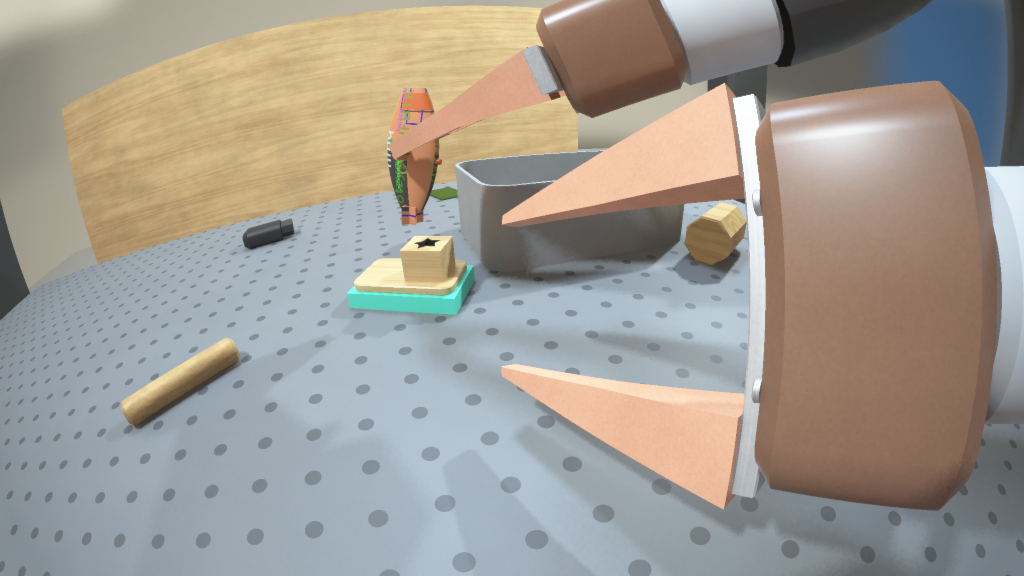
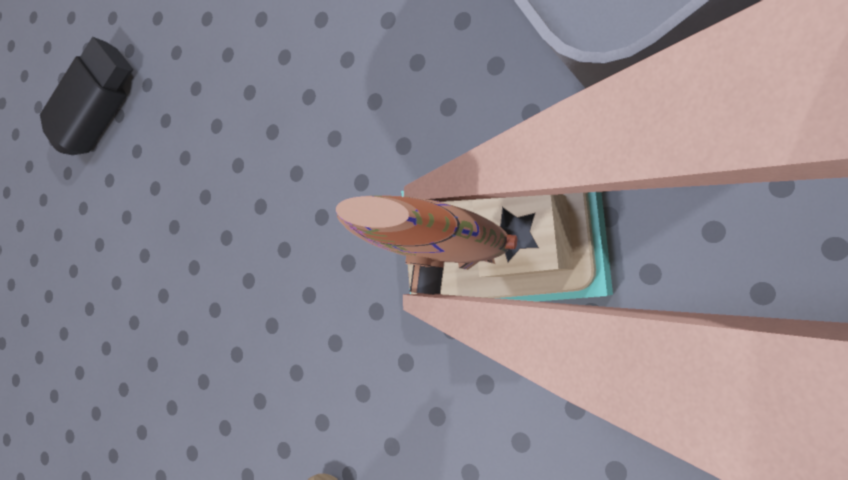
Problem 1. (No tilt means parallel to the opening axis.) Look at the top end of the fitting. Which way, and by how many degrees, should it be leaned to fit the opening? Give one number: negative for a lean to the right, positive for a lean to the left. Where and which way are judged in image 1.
+7.1°
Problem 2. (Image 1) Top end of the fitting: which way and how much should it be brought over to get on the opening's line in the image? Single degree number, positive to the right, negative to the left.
-7.1°
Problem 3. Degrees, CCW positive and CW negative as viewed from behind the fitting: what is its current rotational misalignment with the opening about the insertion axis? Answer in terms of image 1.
-12.2°
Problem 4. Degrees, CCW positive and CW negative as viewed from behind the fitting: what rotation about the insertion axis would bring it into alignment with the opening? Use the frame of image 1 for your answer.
12.2°
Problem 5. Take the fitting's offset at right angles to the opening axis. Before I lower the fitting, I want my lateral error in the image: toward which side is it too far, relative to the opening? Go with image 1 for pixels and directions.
The left.
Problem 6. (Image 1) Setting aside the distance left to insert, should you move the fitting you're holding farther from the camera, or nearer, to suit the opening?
Farther
